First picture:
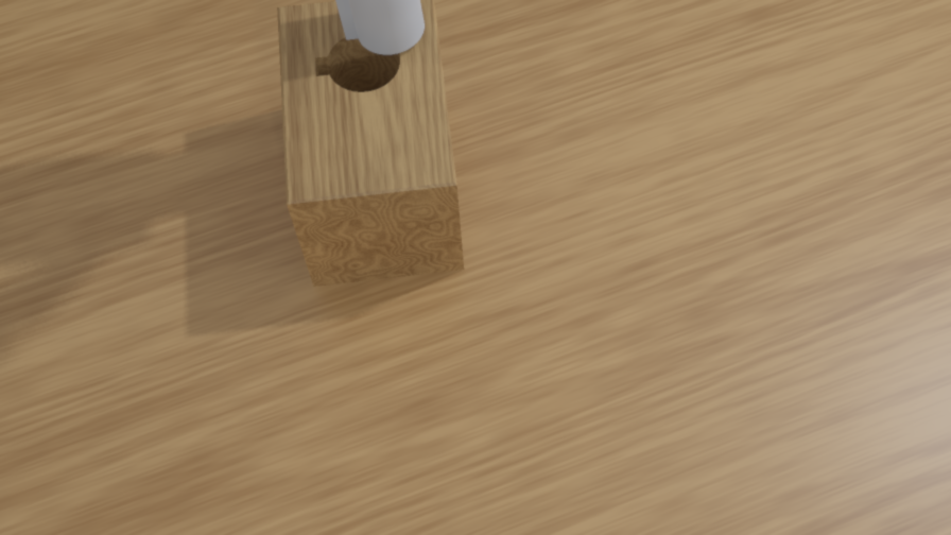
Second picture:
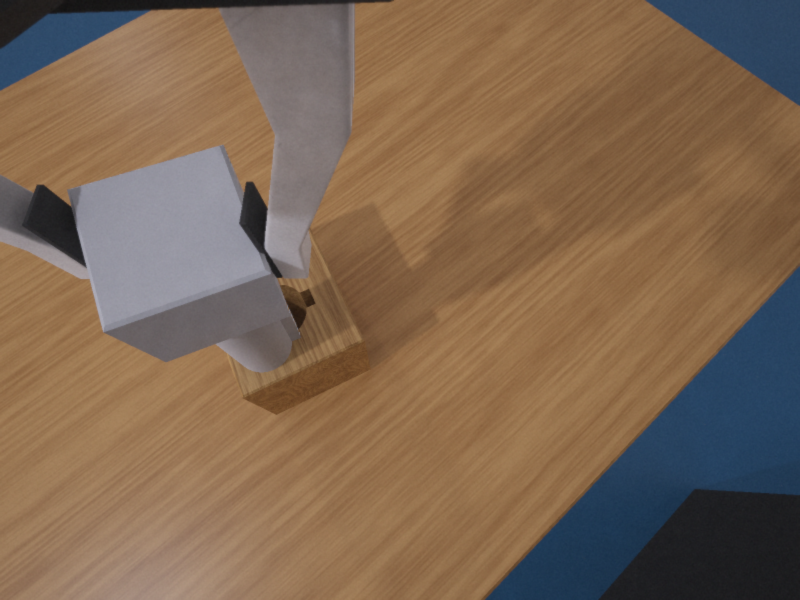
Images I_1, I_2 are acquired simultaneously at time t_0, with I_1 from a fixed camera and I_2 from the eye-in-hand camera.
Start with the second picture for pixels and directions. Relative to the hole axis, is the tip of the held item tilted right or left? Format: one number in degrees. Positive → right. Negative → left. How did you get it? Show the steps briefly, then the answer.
Tip at (263, 344)
50 mm back along its center line: (239, 316)
If it were straight, that would be at (229, 311)
The difference has a component of 10.1 px right
At about 2.59 px/mm, that's 10.1 / 2.59 = 3.9 mm
Its upper end leans asin(3.9 / 50) = 4° that way, so its tip points left
=> -4
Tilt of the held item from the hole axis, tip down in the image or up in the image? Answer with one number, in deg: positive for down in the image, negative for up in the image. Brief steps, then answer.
Tip at (263, 344)
50 mm back along its center line: (239, 316)
If it were straight, that would be at (229, 311)
The difference has a component of 4.4 px down in the image
At about 2.48 px/mm, that's 4.4 / 2.48 = 1.8 mm
Its upper end leans asin(1.8 / 50) = 2° that way, so its tip points up in the image
=> -2
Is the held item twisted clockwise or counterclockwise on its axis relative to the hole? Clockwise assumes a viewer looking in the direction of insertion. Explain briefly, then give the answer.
Across its tip, its midline runs from (231, 356) to (294, 332)
Matched to the hole, that would run from (232, 358) to (294, 331)
So it's rolled about 3° clockwise
=> clockwise
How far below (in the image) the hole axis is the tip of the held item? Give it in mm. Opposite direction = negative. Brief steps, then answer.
Tip at (263, 344), hole at (277, 311)
Gap along the axis ≈ 1.7 mm
Pushed straight in, it lands at (264, 345)
Its miss has a component of 34.1 px down in the image
Scale that way ≈ 1.94 px/mm
Offset = 34.1 / 1.94 = 17.6 mm
=> 17.6
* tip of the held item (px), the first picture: (390, 28)
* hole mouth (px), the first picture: (363, 61)
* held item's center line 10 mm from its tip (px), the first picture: (386, 11)
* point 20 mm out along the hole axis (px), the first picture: (357, 29)
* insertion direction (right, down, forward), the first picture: [0.03, 0.46, 0.89]
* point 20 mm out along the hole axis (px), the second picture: (267, 297)
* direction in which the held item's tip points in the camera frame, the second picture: [-0.08, 0.31, 0.95]
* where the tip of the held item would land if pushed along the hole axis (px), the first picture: (391, 31)
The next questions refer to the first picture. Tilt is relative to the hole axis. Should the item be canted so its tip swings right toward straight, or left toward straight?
Left
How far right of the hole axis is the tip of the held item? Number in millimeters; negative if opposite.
12.8
